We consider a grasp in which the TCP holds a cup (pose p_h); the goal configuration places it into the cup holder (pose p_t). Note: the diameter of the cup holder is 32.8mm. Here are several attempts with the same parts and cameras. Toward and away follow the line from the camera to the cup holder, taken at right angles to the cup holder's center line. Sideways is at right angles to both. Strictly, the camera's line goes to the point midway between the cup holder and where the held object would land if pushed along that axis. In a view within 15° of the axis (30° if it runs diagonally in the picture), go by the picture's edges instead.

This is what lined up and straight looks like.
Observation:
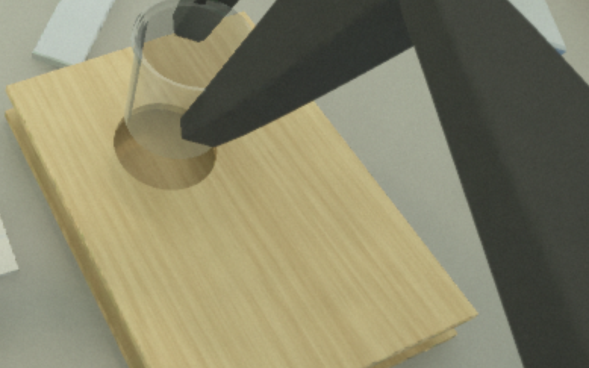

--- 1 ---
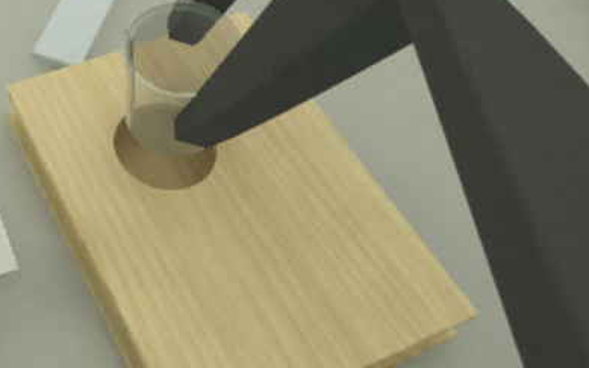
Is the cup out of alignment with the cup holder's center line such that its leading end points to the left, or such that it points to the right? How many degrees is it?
Right, 4°

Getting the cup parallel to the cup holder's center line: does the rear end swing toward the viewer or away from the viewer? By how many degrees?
Away, 5°

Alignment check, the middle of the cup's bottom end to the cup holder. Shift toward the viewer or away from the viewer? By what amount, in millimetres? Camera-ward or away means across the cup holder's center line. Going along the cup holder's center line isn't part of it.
Toward, 6 mm

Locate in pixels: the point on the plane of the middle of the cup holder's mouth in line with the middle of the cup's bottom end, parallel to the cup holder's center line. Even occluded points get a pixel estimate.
(168,130)

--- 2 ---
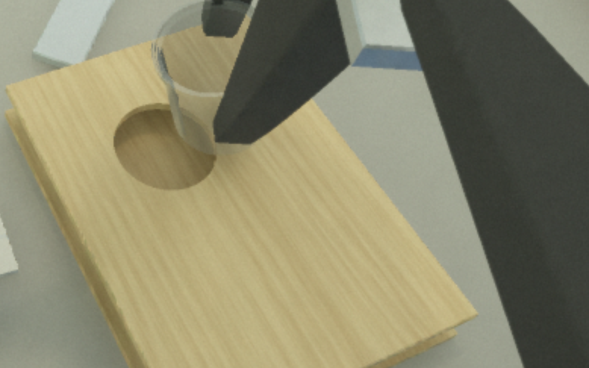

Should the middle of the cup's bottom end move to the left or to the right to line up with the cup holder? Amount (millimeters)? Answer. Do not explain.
Left, 14 mm

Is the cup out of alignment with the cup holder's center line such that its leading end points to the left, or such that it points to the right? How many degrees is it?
Right, 14°

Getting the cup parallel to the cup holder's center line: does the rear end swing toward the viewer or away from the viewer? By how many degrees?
Away, 9°

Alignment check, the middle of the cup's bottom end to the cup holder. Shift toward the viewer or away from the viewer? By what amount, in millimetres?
Toward, 10 mm

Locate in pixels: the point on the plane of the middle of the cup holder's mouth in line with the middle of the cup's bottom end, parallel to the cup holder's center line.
(214,133)

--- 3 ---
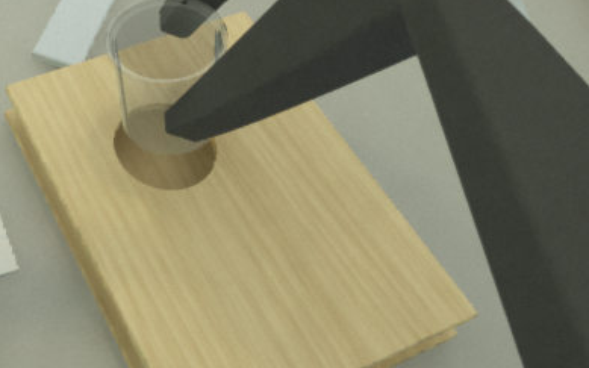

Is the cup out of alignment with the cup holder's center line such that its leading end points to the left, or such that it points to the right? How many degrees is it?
Right, 11°

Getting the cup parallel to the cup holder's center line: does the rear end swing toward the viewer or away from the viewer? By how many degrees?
0°

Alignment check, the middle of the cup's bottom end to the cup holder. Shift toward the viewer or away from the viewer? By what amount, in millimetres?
Toward, 4 mm

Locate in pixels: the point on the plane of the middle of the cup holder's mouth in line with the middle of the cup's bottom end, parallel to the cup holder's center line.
(165,133)

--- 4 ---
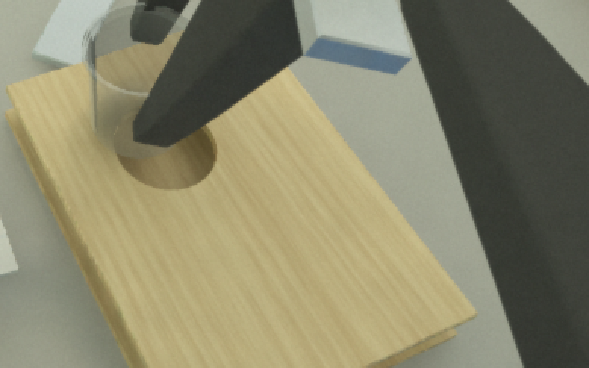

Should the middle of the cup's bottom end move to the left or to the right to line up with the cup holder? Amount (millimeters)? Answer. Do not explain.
Right, 10 mm

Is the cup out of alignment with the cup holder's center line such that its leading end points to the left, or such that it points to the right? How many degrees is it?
Right, 5°

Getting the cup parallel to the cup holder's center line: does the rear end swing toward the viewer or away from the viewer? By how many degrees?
Away, 3°

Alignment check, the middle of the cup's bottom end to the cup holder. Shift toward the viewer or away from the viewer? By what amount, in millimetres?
Toward, 4 mm

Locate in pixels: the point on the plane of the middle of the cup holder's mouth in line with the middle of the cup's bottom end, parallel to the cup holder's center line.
(135,126)
